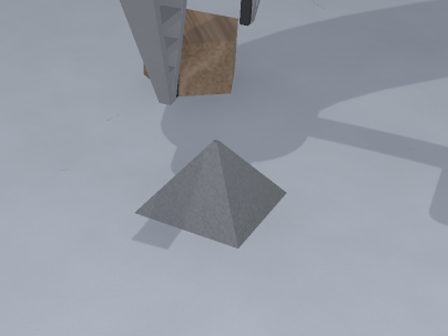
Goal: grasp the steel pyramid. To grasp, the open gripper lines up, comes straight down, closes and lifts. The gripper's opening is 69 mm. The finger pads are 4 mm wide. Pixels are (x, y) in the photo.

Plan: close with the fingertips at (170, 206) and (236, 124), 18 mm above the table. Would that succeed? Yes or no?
No
